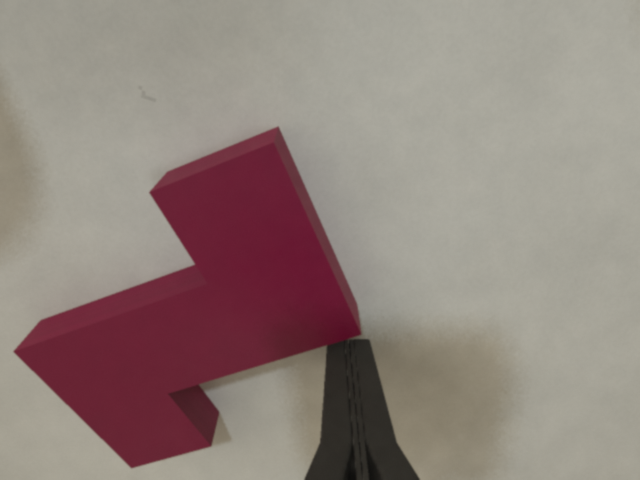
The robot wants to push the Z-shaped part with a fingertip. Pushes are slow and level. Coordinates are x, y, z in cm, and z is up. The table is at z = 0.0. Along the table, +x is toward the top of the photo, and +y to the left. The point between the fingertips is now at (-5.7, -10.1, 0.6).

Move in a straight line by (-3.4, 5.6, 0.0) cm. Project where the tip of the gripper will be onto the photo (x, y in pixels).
(145, 450)

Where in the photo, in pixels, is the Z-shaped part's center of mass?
(192, 327)

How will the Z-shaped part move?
It slides, and turns clockwise by about 25° (seen from above).

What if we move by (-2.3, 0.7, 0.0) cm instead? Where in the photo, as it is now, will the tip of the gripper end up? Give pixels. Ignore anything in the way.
(319, 424)

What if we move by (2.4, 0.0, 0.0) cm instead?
(350, 282)
